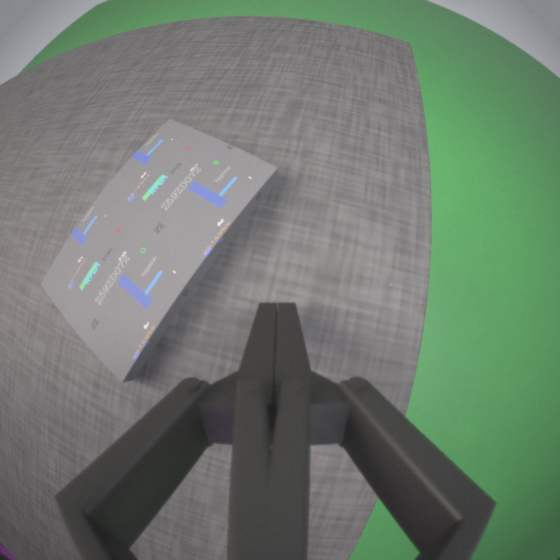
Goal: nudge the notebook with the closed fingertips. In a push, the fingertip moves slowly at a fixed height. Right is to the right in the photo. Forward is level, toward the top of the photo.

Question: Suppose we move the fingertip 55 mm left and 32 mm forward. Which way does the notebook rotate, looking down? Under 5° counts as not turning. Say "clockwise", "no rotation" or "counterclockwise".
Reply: no rotation

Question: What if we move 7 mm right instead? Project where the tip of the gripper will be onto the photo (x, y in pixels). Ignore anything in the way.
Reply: (294, 319)
